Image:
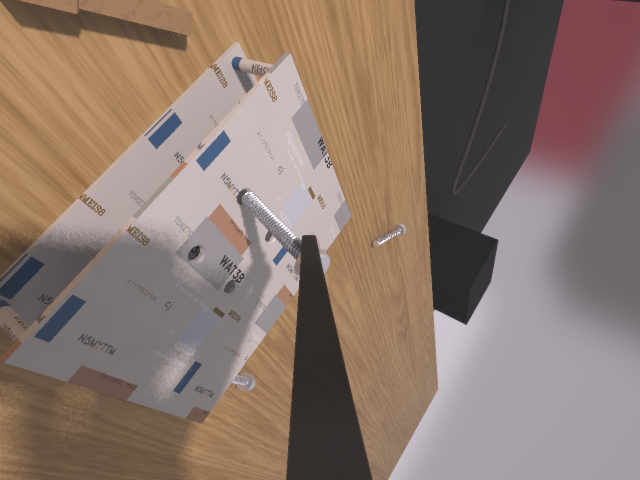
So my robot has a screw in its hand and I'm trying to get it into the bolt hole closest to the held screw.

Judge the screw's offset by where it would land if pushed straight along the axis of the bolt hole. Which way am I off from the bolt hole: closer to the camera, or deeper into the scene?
Closer to the camera.
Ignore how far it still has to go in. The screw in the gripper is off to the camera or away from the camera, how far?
To the camera, 2.6 mm.
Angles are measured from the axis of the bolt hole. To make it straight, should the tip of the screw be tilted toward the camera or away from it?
The tip should be tilted 6° toward the camera.
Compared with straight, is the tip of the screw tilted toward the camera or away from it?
The tip is tilted 6° away from the camera.
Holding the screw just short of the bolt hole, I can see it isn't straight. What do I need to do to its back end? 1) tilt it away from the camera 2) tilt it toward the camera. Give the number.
1
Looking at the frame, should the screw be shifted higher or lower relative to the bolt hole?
Lower
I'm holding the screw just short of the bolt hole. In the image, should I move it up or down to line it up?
down
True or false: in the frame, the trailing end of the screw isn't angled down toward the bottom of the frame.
False
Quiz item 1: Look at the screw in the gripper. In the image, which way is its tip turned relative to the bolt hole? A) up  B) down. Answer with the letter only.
A
